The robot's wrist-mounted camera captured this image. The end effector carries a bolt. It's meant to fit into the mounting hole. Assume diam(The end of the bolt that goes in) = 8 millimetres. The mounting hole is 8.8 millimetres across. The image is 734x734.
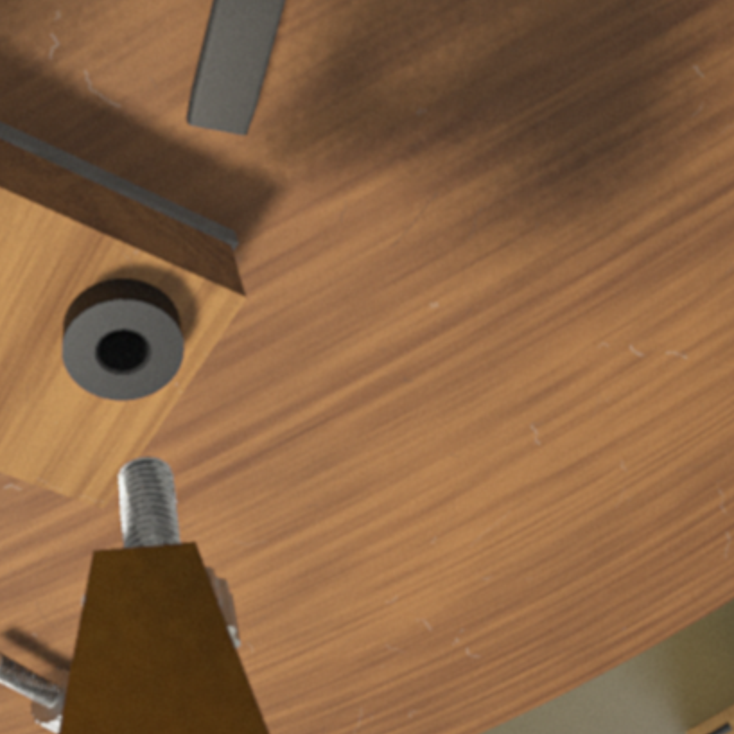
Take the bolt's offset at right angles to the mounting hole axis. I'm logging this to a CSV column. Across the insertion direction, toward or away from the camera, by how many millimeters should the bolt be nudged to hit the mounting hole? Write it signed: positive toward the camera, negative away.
1.7
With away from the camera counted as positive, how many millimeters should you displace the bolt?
-1.7 mm
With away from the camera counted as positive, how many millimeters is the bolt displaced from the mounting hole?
1.7 mm
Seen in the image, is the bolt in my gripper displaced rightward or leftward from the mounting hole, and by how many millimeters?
Rightward, 2.3 mm
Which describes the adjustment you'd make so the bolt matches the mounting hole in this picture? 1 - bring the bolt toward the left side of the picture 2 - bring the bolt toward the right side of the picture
1
